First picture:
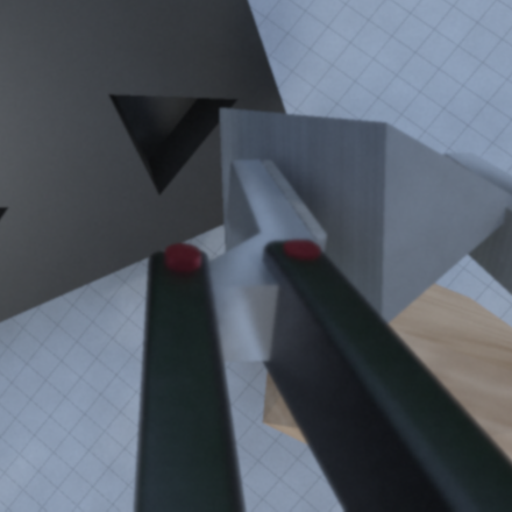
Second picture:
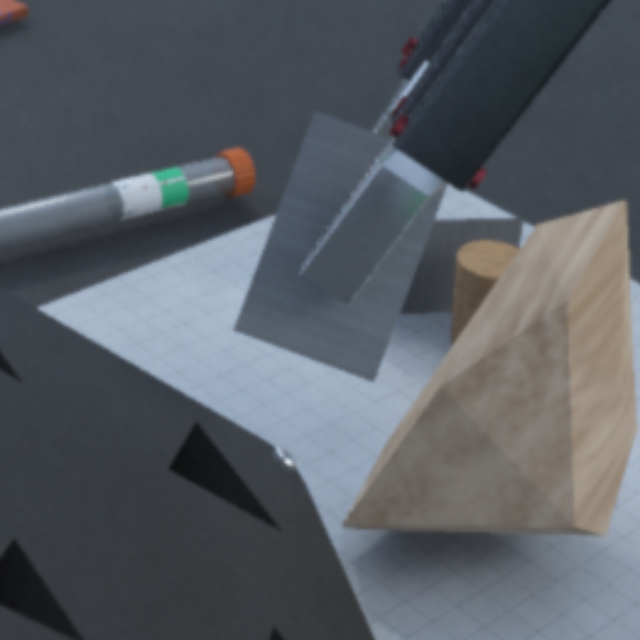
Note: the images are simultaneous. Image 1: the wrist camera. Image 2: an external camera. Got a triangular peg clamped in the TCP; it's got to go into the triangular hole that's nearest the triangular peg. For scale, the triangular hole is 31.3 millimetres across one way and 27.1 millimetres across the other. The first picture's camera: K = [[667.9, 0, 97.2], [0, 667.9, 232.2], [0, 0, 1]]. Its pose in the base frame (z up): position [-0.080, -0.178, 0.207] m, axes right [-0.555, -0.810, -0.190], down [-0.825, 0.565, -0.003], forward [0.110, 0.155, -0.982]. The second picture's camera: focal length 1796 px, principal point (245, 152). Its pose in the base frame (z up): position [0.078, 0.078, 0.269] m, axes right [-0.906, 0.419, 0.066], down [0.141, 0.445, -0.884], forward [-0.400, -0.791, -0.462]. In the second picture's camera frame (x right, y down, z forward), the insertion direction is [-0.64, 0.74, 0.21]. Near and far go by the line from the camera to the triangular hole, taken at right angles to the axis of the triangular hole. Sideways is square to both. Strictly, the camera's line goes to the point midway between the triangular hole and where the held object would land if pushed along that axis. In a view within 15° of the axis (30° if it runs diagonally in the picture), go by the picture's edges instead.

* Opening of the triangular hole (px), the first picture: (168, 131)
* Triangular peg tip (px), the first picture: (259, 176)
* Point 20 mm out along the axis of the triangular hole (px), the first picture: (185, 171)
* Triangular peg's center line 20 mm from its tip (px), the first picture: (318, 191)
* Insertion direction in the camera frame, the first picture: [-0.09, -0.56, 0.83]
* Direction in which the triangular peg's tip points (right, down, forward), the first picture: [-0.31, -0.21, 0.93]
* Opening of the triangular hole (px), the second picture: (216, 473)
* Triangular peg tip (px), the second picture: (300, 351)
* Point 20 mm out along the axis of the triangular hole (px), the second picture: (280, 403)
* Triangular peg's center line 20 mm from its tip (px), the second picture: (334, 260)
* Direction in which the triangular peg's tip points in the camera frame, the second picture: [-0.35, 0.94, -0.01]
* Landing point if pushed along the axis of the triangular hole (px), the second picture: (217, 442)
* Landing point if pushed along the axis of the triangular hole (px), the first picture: (227, 123)

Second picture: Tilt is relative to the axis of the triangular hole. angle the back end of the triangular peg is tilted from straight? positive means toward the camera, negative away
-10°

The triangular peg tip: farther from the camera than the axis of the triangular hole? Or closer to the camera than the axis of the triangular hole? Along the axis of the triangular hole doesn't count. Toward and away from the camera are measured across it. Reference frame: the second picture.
Farther

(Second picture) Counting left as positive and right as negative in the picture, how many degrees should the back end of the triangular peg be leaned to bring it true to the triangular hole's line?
-22°

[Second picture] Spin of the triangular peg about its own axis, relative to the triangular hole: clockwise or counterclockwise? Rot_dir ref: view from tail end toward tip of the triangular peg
Clockwise
